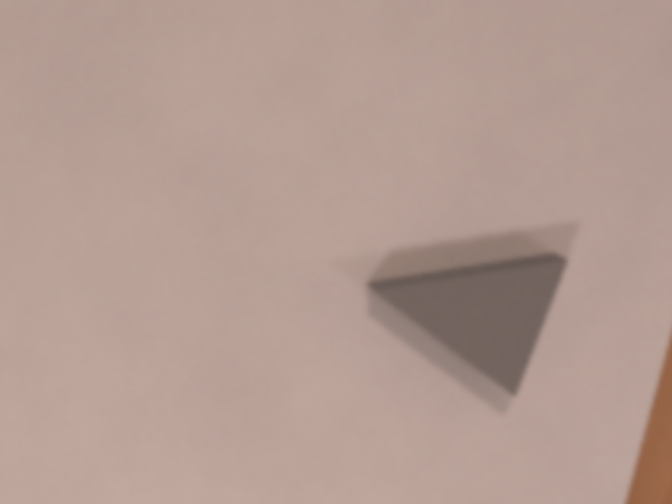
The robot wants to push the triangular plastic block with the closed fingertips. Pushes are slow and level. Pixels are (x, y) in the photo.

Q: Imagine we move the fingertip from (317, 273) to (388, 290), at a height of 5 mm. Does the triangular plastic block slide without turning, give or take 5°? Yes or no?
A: Yes
